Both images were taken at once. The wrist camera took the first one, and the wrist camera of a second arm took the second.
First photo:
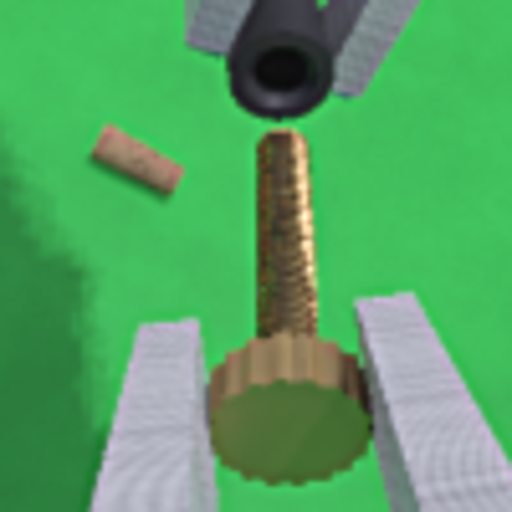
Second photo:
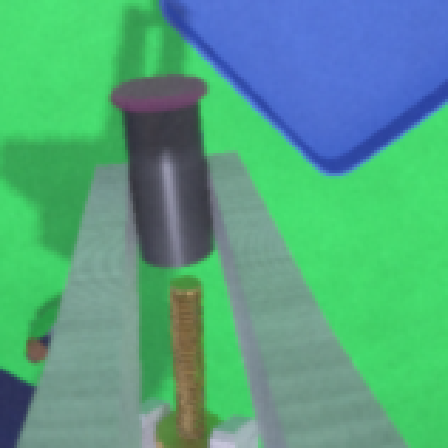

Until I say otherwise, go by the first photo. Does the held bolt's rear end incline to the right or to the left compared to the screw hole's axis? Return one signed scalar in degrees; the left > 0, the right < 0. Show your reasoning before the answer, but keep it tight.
Tip at [282, 147]
30 mm back along its center line: [287, 339]
If it were straight, that would be at [311, 338]
The difference has a component of 23.8 px to the left
At about 10.91 px/mm, that's 23.8 / 10.91 = 2.2 mm
Its rear end leans asin(2.2 / 30) = 4° that way, so its tip points to the right
Final answer: 4

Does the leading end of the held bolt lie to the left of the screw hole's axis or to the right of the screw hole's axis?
Left

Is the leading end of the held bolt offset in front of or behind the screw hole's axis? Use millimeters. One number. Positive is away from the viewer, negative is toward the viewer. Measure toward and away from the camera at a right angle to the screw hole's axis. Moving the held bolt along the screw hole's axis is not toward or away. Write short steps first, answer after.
The first photo: tip at [282, 147], screw hole at [281, 77]
The second photo: tip at [186, 283], screw hole at [177, 249]
Let g be the gap along the axis, d the offset away from the first photo's camera, and s the offset to the right in the first photo
s ≈ -1.1 mm
In the first photo it looks 7.7 mm out along the axis: 0.55 g + 0.83 d + 0.01 s = 7.7
In the second photo it looks 6.1 mm out along the axis: 0.89 g - 0.4 d + 0.24 s = 6.1
Solving: g = 8.7 mm, d = 3.5 mm
Final answer: 3.5
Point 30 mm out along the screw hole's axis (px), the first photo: [308, 247]
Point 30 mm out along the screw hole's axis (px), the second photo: [194, 388]
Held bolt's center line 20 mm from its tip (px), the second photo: [189, 370]
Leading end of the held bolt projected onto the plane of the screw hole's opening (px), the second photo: [180, 239]
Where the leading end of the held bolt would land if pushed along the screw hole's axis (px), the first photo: [275, 103]

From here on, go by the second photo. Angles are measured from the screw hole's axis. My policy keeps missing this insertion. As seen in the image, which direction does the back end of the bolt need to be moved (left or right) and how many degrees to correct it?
Right, 4 degrees
